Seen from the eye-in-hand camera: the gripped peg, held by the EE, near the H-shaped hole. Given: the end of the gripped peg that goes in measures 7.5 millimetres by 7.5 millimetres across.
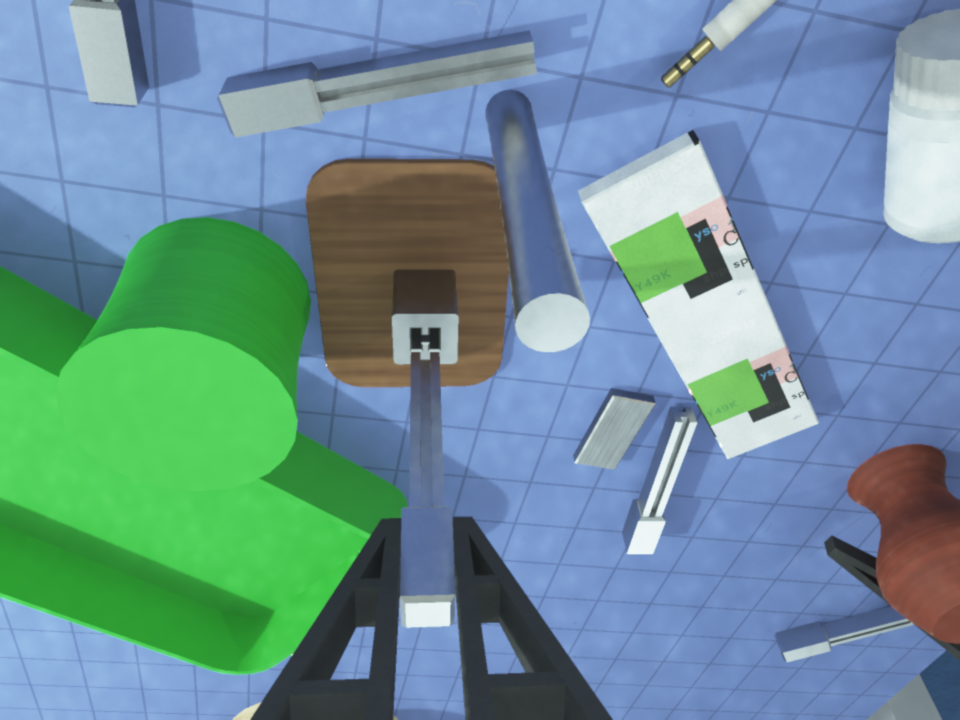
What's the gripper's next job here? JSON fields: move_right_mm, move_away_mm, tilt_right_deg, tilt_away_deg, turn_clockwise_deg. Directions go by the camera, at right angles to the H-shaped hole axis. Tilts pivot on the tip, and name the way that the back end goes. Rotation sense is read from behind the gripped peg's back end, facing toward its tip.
{"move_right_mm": 0.1, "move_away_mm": 0.0, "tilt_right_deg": 0, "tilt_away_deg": 0, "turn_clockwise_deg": 0}
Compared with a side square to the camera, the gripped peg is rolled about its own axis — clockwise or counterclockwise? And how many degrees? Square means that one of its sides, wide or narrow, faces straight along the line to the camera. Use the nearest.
0 degrees
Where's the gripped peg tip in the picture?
(425, 362)
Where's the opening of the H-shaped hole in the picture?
(425, 339)
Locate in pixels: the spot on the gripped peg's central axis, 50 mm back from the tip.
(426, 515)
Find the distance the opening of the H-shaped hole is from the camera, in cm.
21.4 cm
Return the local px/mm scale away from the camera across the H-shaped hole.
2.8
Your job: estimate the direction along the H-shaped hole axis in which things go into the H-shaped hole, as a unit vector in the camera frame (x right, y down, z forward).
[-0.06, -0.66, 0.75]
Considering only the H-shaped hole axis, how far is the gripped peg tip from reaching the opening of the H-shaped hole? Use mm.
9.7 mm
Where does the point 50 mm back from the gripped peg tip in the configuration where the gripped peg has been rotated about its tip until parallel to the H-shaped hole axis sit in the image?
(426, 515)
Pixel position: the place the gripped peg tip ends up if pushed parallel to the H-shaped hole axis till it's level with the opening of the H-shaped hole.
(425, 339)
